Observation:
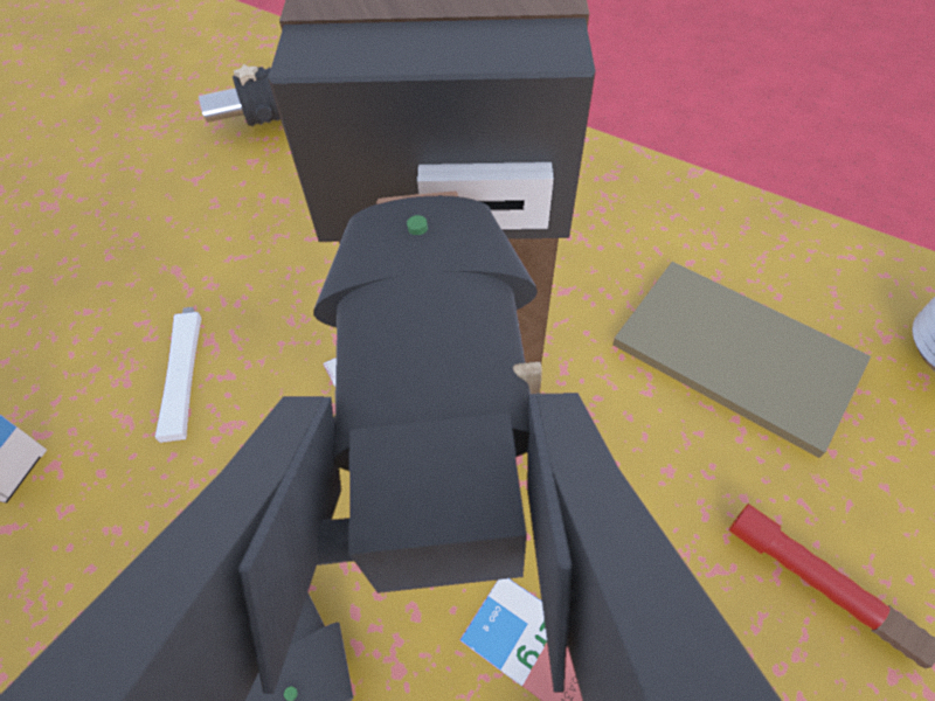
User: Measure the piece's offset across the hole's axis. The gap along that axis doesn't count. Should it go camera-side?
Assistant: No.

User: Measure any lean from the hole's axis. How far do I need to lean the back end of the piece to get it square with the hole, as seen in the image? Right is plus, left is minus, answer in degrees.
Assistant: -5°

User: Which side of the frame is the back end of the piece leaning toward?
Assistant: Right

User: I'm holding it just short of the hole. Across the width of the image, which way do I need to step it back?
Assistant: To the right.
